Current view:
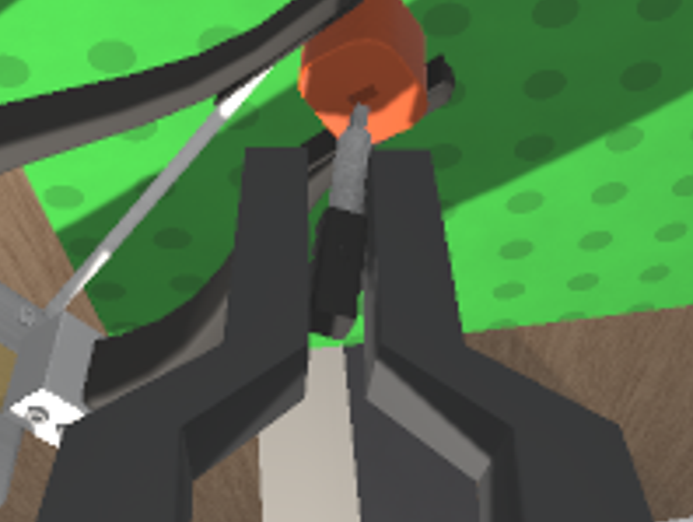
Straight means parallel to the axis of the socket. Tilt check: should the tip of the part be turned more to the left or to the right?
left

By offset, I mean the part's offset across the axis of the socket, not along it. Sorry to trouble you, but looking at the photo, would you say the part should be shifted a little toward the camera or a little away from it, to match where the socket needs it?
toward

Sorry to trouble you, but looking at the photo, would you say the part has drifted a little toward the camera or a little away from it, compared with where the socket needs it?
away

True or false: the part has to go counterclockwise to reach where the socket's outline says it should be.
False.

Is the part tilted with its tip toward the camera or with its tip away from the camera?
It's tilted 8° with its tip toward the camera.
